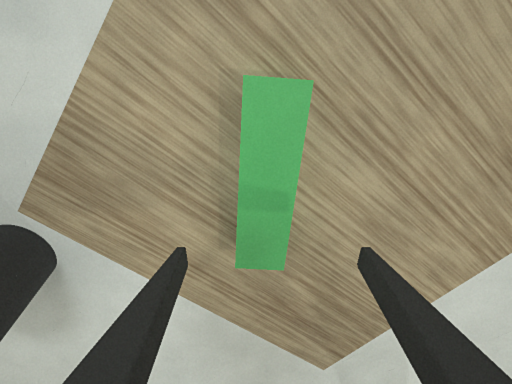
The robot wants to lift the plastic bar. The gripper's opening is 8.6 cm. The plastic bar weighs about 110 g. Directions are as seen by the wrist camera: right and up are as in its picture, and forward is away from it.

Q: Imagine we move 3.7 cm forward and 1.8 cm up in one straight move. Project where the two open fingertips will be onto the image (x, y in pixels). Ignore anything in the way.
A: (203, 213) and (333, 213)

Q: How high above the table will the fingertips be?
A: 3.0 cm

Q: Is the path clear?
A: Yes.
